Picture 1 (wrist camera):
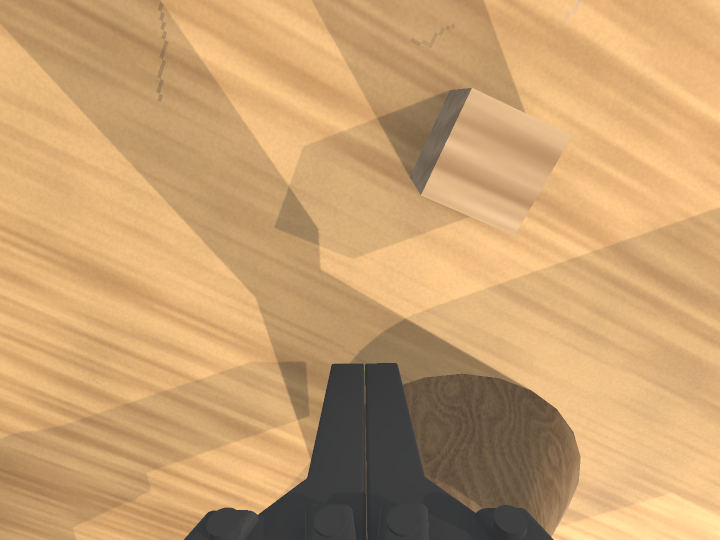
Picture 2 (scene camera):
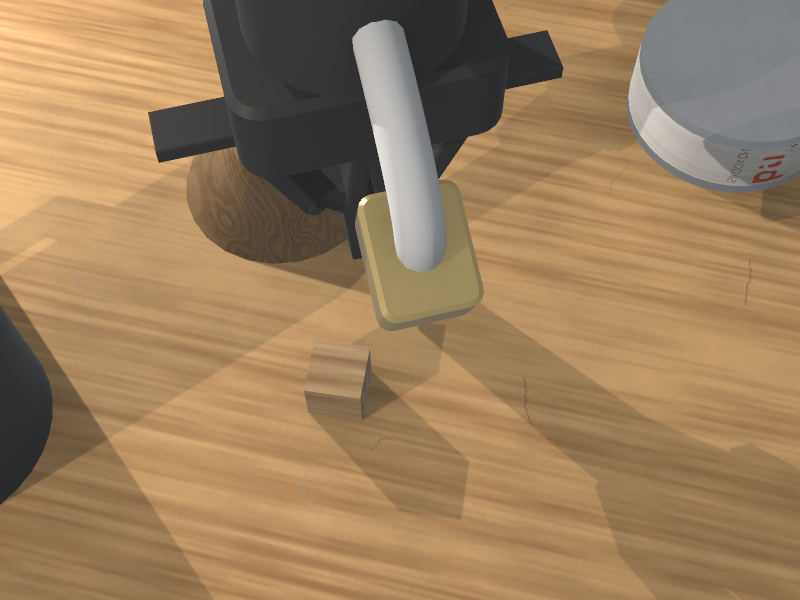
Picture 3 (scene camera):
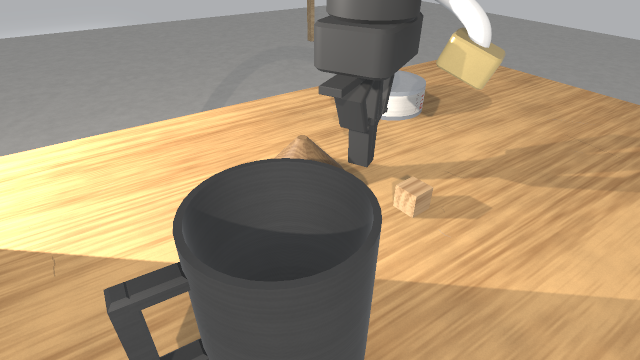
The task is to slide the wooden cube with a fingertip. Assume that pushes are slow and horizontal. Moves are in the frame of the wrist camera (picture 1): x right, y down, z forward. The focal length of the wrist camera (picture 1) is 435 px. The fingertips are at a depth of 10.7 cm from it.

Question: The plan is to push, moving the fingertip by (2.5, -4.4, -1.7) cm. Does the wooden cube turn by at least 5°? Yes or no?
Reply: Yes
